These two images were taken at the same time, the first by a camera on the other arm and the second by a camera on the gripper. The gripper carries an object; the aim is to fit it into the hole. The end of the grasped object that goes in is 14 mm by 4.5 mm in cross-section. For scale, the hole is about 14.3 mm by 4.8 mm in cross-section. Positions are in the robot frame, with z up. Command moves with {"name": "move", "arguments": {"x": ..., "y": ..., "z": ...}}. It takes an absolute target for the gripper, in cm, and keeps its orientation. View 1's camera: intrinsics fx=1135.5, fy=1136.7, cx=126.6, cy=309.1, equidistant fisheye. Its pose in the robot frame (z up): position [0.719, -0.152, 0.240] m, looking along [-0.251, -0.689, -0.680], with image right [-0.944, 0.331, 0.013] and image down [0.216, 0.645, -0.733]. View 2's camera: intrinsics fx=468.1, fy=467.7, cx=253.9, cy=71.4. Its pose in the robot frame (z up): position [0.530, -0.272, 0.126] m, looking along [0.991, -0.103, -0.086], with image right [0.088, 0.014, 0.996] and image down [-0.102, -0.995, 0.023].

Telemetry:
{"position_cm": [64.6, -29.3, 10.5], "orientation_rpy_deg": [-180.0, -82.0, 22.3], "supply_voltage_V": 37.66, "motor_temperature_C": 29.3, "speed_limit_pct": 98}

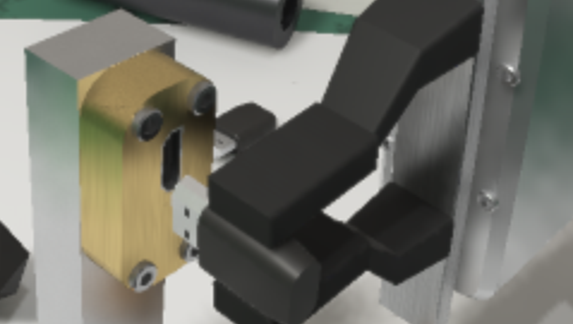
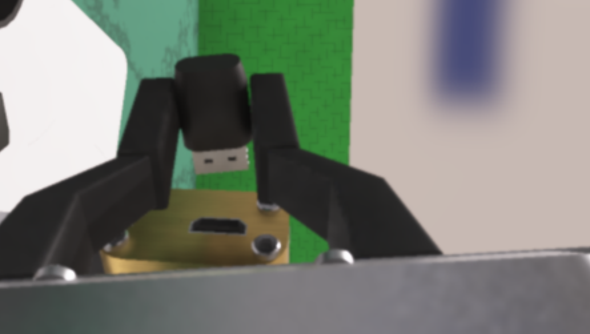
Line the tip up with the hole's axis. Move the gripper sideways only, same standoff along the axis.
{"name": "move", "arguments": {"x": 63.7, "y": -29.6, "z": 10.5}}
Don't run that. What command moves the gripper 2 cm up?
{"name": "move", "arguments": {"x": 64.6, "y": -29.3, "z": 12.5}}
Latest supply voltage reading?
37.66 V
